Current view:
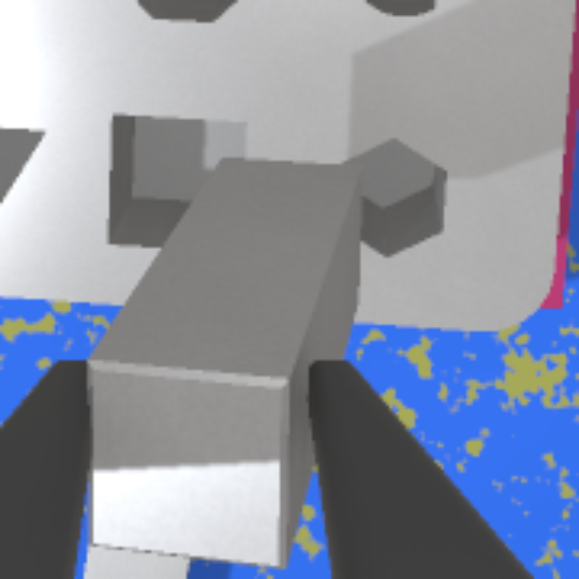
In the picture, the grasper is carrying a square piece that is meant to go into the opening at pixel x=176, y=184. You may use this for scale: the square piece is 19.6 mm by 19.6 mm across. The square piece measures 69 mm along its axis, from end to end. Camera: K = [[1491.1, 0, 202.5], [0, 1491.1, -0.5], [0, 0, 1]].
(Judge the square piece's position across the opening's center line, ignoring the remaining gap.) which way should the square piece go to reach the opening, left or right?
left

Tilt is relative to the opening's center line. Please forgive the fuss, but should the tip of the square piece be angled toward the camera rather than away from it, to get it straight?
No

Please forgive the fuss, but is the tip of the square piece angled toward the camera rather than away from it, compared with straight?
Yes

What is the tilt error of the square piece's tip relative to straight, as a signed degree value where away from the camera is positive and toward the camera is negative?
-4.1°

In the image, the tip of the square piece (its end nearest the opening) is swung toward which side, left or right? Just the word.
right

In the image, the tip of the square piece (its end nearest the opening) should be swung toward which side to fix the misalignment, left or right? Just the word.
left

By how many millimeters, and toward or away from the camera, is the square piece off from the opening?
9 mm toward the camera.

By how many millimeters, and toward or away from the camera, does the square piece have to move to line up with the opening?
9 mm away from the camera.

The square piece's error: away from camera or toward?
Toward the camera.
